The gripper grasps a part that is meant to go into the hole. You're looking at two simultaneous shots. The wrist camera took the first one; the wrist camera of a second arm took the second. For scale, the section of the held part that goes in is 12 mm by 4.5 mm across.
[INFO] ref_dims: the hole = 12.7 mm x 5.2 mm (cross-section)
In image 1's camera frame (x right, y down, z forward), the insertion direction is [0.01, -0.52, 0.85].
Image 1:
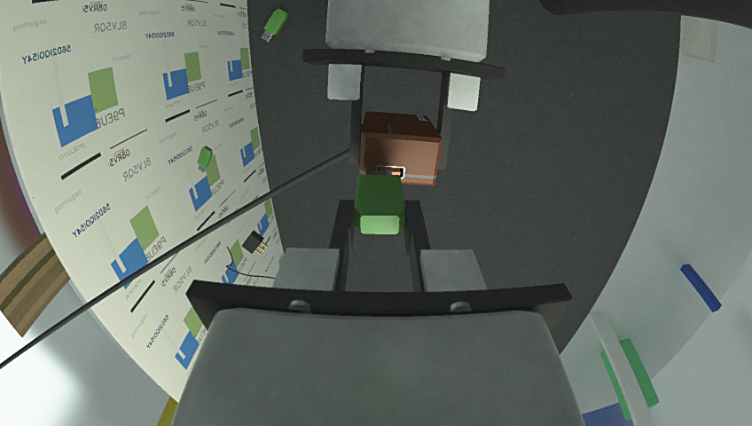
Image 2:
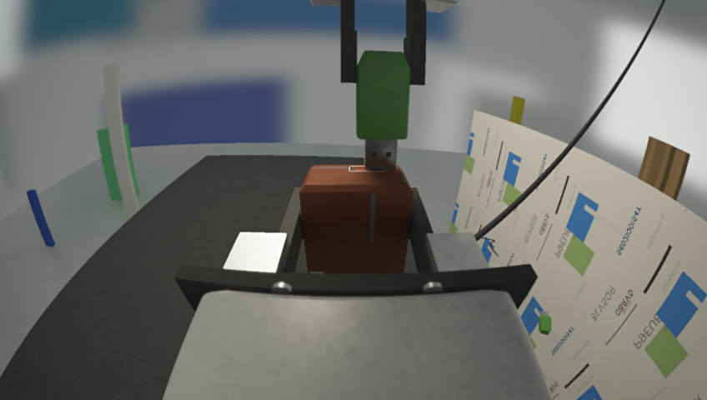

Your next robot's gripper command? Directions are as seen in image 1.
Turn the part 3° clockwise, as seen from its tail end. Shift the part 5.3 mm right and 1.0 mm to the near side. Then guide it straight in.

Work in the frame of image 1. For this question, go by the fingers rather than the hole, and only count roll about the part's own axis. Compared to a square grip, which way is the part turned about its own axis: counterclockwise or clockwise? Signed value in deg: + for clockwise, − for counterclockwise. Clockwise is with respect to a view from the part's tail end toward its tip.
0

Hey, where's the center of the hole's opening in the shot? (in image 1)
(390, 172)

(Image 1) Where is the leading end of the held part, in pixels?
(378, 174)

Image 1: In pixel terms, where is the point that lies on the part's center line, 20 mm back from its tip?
(379, 194)

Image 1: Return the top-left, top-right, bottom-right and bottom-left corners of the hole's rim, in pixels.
(376, 166), (404, 167), (403, 177), (376, 176)

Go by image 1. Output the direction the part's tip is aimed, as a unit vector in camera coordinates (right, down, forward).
[0.00, -0.51, 0.86]

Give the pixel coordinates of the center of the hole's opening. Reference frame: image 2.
(366, 168)

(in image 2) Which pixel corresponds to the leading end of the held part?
(380, 167)

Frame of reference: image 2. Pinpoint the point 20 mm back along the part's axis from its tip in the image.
(381, 115)

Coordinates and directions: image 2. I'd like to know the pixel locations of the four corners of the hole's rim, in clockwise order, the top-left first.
(350, 166), (382, 166), (384, 171), (350, 171)

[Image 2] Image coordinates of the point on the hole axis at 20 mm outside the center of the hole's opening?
(367, 116)

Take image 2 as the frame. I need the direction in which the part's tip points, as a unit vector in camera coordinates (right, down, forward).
[0.00, 0.90, 0.44]

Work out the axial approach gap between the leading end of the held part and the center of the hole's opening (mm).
0.2 mm

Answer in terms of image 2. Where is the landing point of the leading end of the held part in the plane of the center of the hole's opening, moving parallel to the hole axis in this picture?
(380, 167)

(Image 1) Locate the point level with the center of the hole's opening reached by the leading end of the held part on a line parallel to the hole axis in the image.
(378, 174)
